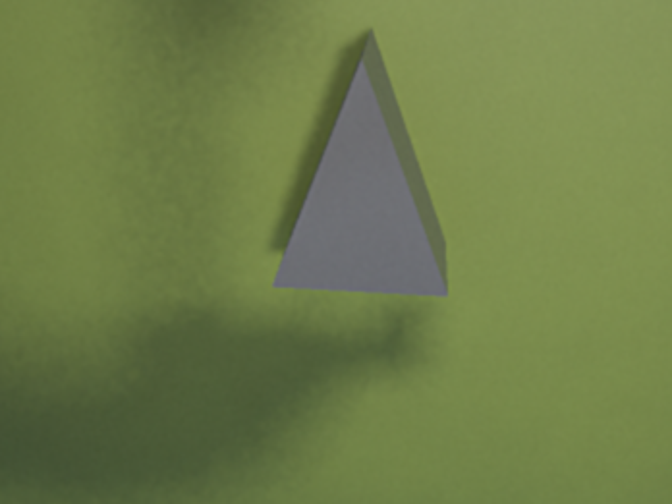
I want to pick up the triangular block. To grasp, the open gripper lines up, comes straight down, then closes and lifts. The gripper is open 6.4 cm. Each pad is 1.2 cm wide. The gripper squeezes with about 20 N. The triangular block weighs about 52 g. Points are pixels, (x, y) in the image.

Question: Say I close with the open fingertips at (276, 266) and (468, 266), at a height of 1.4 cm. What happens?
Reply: It's held firmly, and lifts cleanly.
